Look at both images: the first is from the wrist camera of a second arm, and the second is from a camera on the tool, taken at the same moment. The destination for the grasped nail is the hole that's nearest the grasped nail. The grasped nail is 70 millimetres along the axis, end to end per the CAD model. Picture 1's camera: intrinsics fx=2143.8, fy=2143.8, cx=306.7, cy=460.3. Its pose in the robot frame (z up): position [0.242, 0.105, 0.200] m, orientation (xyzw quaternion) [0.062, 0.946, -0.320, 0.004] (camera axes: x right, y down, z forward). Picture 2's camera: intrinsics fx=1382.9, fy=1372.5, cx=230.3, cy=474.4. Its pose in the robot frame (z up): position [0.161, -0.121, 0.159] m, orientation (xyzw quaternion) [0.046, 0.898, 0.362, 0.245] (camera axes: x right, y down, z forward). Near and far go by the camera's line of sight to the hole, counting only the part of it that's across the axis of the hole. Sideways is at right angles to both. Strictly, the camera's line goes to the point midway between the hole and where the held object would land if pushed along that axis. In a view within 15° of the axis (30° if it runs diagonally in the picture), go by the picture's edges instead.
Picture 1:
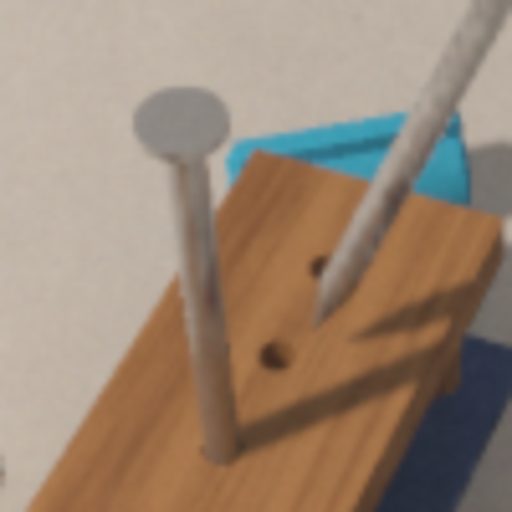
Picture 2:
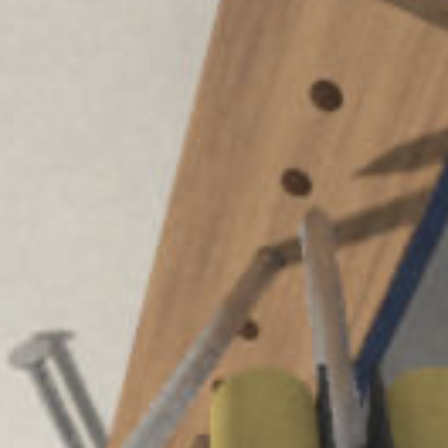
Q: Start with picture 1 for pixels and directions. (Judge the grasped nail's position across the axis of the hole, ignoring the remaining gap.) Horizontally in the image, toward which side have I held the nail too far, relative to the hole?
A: The right.
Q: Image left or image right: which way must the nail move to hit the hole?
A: Image left
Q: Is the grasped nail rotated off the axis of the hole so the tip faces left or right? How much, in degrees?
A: left, 26°
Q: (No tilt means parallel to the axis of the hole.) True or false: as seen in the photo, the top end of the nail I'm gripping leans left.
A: False
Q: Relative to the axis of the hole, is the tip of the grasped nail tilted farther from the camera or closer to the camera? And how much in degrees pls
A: closer, 8°
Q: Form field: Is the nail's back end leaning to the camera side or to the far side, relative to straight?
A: The back end leans 8° to the far side.
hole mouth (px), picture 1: [276, 356]
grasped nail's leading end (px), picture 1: [313, 328]
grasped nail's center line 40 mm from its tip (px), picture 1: [483, 19]
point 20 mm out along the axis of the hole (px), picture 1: [265, 224]
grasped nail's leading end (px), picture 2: [314, 206]
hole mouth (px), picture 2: [296, 183]
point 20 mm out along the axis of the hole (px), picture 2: [229, 278]
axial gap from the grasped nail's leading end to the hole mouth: 4 mm
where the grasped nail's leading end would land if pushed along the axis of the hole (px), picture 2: [327, 186]
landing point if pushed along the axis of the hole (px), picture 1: [315, 355]
